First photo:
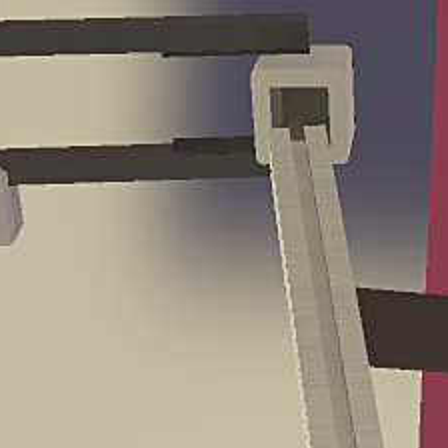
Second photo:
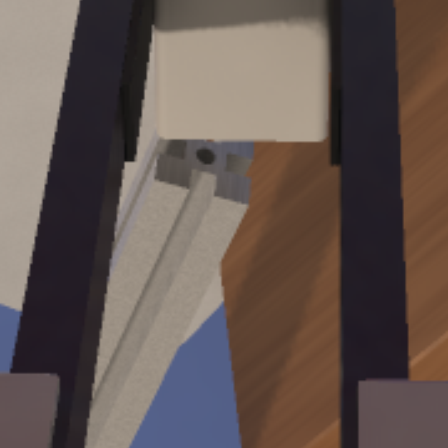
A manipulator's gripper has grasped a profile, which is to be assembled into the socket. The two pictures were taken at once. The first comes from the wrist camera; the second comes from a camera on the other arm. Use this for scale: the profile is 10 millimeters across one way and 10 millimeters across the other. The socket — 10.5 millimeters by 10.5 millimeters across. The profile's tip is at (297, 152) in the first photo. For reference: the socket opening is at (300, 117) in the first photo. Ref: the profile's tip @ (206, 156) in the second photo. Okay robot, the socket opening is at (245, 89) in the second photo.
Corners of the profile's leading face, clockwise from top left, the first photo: (267, 128), (325, 124), (327, 174), (271, 178)
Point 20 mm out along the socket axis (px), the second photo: (244, 246)
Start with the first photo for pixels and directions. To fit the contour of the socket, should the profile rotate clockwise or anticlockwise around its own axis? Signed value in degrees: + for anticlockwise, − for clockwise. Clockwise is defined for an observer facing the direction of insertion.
0
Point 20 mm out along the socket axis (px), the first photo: (290, 145)
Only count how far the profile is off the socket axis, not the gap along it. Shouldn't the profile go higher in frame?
Yes
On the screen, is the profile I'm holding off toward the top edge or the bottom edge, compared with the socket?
bottom
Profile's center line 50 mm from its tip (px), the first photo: (326, 336)
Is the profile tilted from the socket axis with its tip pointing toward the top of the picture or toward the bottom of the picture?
Up
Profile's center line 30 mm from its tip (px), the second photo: (123, 332)
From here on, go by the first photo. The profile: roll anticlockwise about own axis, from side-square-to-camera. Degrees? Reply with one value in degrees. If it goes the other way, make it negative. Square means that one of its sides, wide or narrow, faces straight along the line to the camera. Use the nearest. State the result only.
-5
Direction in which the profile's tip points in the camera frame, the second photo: [0.34, -0.77, -0.54]
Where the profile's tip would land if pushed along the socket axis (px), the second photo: (205, 88)
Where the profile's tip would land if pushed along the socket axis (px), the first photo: (301, 140)
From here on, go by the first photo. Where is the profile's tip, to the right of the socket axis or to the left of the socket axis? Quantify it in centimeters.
Right, 0.01 cm
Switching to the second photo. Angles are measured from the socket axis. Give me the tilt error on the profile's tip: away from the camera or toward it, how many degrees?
Toward the camera, 10°
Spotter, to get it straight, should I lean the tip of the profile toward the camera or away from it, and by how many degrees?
Away from the camera, 10°
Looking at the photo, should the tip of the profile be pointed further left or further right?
It should be pointed further left.
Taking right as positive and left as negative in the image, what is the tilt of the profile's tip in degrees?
18°
